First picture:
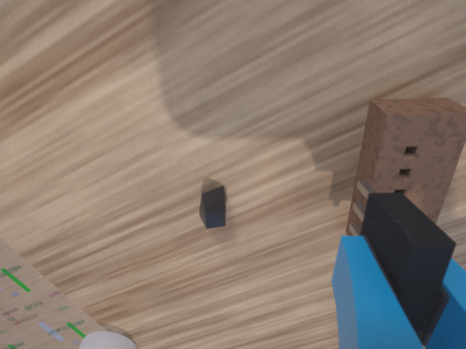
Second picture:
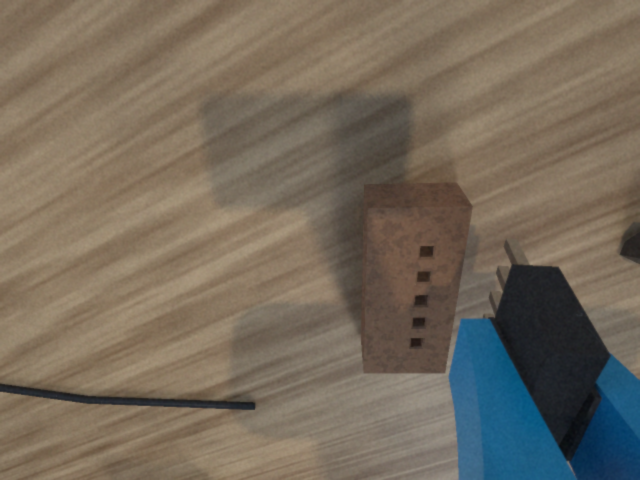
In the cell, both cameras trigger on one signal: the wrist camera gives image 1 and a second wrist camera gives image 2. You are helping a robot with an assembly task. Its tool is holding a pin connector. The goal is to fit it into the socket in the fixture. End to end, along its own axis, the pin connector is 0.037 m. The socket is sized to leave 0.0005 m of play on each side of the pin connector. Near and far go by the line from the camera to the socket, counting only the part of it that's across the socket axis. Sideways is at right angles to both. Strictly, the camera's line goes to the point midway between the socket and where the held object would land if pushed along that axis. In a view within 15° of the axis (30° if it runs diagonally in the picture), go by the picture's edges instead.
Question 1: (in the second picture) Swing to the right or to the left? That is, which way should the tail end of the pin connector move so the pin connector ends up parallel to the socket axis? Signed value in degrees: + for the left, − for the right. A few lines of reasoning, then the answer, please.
Leading end at (494, 294)
20 mm back along its center line: (516, 356)
If it were straight, that would be at (525, 351)
The difference has a component of 9.9 px to the left
At about 4.94 px/mm, that's 9.9 / 4.94 = 2.0 mm
Its tail end leans asin(2.0 / 20) = 6° that way, so its leading end points to the right
Final answer: -6

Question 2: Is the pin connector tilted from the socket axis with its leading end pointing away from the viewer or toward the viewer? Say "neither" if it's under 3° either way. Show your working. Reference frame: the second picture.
Leading end at (494, 294)
20 mm back along its center line: (516, 356)
If it were straight, that would be at (525, 351)
The difference has a component of 2.7 px away from the viewer
At about 3.27 px/mm, that's 2.7 / 3.27 = 0.8 mm
Its tail end leans asin(0.8 / 20) = 2° that way, so its leading end points toward the viewer
Final answer: neither

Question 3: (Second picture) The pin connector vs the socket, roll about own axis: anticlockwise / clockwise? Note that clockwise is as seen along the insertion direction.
clockwise
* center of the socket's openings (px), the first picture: (399, 194)
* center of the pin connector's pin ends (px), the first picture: (353, 226)
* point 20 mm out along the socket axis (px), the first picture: (428, 233)
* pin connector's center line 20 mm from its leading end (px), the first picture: (380, 267)
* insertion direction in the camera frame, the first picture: [0.03, -0.50, 0.86]
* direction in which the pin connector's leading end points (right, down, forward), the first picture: [-0.04, -0.43, 0.90]
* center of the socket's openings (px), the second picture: (421, 301)
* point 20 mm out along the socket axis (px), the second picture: (436, 353)
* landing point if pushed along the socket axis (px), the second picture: (485, 278)
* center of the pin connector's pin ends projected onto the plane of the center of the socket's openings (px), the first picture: (347, 213)

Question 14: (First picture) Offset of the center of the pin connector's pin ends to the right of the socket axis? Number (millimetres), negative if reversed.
-18.0
